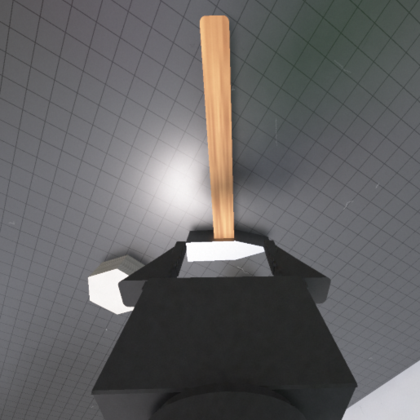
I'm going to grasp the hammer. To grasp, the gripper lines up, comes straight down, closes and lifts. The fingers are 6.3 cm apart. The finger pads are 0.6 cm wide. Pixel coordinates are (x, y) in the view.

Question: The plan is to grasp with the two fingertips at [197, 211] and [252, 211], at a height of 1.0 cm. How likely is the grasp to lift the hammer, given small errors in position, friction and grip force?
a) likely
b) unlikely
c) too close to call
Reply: a
